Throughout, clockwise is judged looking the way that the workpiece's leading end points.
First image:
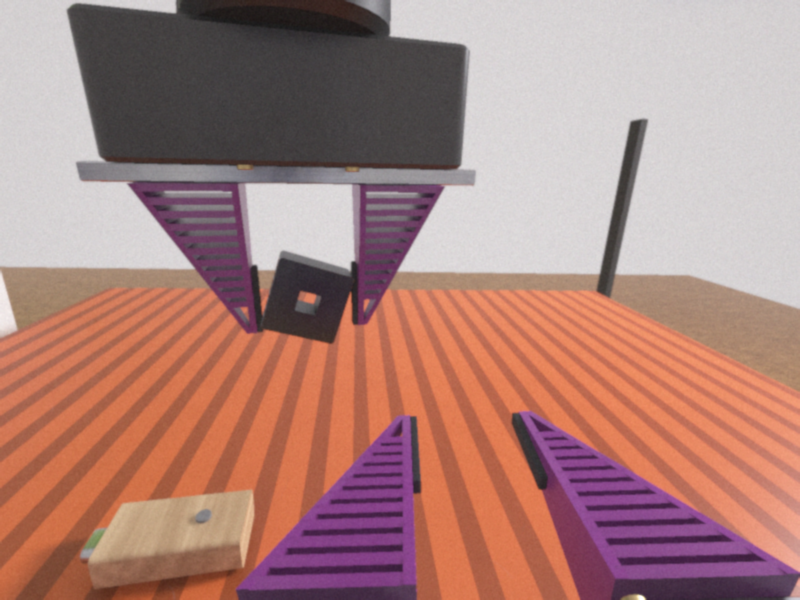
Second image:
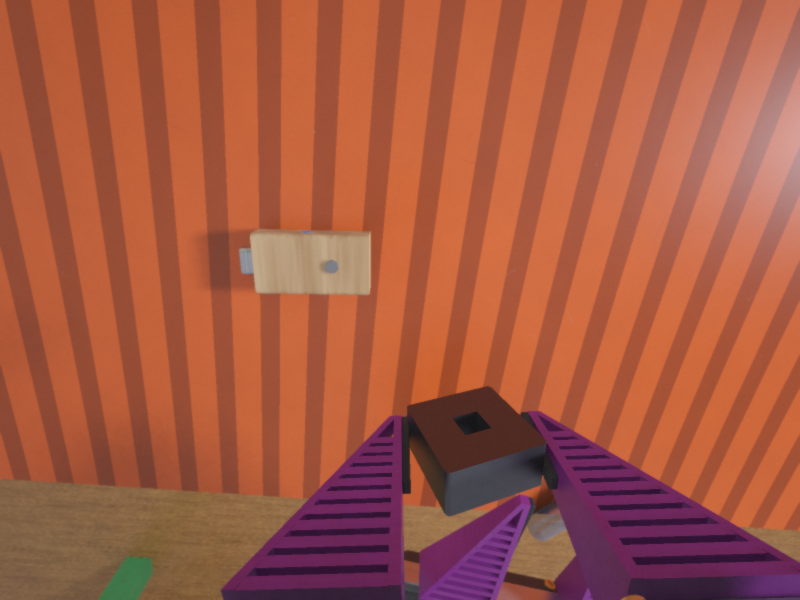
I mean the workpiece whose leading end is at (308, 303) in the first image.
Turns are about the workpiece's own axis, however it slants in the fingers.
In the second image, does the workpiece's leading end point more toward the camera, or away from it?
away
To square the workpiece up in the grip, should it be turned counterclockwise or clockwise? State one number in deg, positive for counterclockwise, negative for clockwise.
-19
